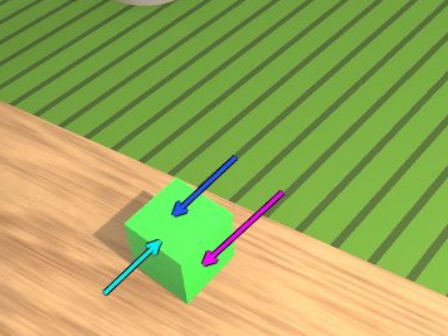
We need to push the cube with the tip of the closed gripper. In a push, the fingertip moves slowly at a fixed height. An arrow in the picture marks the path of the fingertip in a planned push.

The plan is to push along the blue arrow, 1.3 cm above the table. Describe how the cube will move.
It slides, and turns counterclockwise by about 30° (seen from above).
